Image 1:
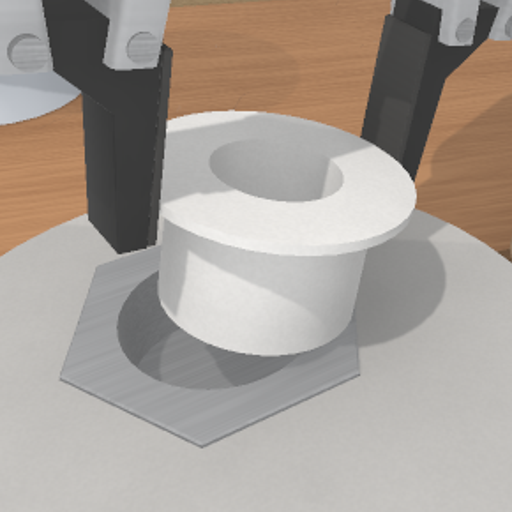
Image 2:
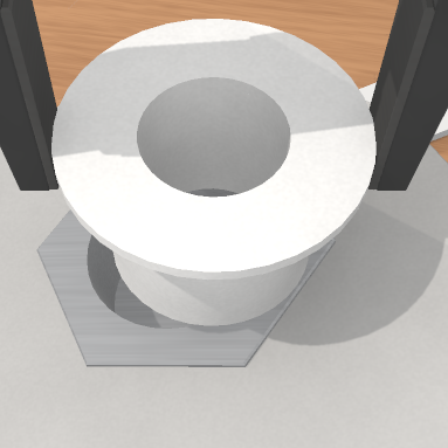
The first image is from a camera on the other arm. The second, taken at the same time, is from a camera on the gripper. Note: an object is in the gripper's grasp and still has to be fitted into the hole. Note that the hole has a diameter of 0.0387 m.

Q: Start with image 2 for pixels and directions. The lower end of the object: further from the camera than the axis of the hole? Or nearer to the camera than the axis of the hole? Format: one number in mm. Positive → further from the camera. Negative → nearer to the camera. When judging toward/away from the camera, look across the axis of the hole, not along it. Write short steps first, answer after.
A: Image 2: lower end at (211, 239), hole at (178, 243)
Image 1: lower end at (257, 292), hole at (218, 314)
Let g be the gap along the axis, d the offset away from image 2's camera, and s the offset to the right in image 2
s ≈ 6.3 mm
In image 2 it looks -1.4 mm out along the axis: 0.62 g + 0.79 d - 0.03 s = -1.4
In image 1 it looks 7.8 mm across the axis (right is positive): -0.68 d + 0.73 s = 7.8
Solving: g = 4.0 mm, d = -4.7 mm
Answer: -4.7

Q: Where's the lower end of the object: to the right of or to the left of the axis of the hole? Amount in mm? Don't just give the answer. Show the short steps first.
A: Lower end at (211, 239), hole at (178, 243)
Gap along the axis ≈ 3.9 mm
Pushed straight in, it lands at (214, 251)
Its miss has a component of 31.9 px to the right
Scale that way ≈ 5.03 px/mm
Offset = 31.9 / 5.03 = 6.3 mm
Answer: right, 6.3 mm

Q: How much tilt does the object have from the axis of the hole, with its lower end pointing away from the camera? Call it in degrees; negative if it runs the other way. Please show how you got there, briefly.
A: If it were straight, the object would be seen about 38° from end-on
It's seen about 36° from end-on
Its back end leans 38 - 36 = 2° nearer to the camera, so its lower end points further from the camera
Answer: 2
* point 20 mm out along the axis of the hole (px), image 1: (211, 232)
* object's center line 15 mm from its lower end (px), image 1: (268, 226)
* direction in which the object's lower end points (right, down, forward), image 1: [-0.19, 0.87, 0.45]
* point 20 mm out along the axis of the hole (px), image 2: (153, 176)
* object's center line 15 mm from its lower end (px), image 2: (212, 186)
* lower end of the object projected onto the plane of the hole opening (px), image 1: (258, 306)

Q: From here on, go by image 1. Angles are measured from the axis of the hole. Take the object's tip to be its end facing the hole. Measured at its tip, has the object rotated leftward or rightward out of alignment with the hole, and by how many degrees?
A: Leftward, 10°

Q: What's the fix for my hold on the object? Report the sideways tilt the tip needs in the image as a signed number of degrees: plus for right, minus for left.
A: 10°

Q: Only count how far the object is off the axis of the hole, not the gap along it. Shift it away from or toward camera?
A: Toward

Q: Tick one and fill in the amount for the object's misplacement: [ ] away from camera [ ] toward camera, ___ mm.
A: Away from camera, 1.1 mm
